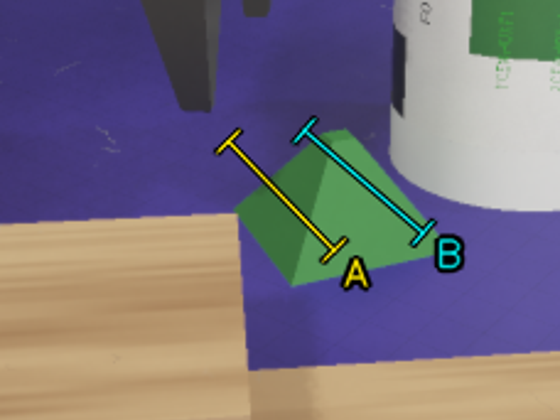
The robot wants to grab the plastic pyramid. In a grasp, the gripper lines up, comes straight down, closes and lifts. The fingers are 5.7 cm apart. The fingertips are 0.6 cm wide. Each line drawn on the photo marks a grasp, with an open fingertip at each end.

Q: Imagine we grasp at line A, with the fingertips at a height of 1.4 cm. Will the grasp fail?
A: Yes
